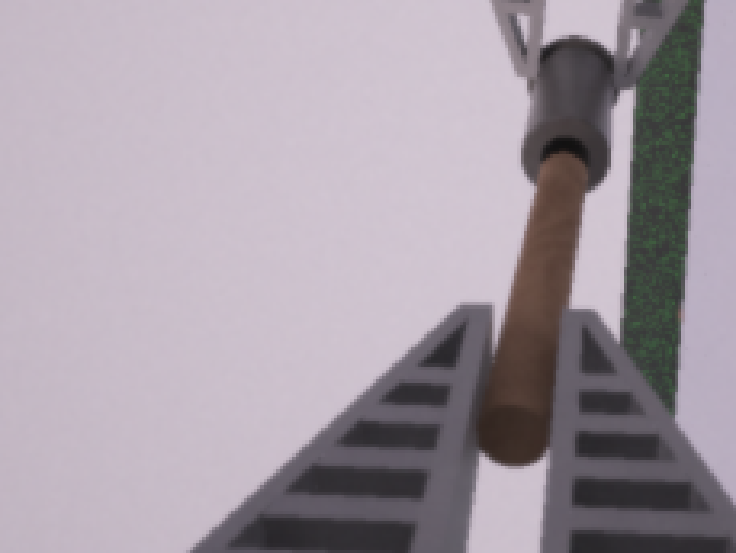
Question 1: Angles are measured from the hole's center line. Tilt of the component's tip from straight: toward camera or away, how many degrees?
Away, 3°
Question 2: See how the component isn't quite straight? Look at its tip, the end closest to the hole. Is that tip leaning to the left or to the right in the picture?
Right
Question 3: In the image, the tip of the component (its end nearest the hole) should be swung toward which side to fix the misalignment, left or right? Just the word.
left
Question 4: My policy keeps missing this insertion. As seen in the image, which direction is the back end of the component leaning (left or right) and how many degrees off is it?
Left, 2 degrees
